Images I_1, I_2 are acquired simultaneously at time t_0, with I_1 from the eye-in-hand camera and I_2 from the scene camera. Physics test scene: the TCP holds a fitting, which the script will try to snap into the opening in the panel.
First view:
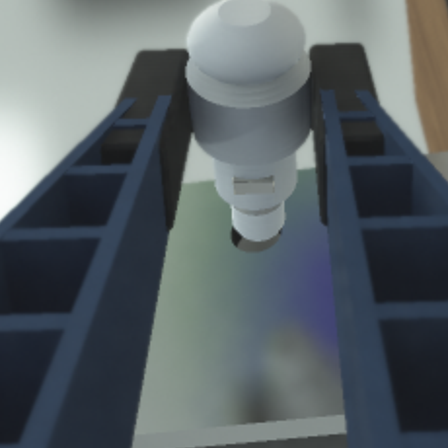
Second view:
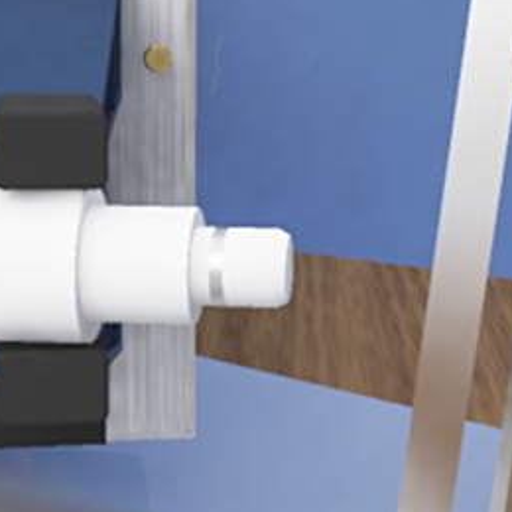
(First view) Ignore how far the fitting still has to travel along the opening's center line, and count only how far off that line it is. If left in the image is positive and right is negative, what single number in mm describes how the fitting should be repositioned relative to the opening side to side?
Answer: +0.9 mm
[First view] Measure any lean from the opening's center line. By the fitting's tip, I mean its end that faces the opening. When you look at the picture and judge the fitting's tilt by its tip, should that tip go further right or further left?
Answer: The tip should go further right.
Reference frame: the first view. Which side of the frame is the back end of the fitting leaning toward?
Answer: Right
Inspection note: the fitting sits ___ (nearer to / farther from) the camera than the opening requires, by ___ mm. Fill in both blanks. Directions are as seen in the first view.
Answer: Nearer to, 14.0 mm
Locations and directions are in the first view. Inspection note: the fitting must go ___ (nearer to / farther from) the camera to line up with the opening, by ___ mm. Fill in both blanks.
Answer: Farther from, 14.0 mm
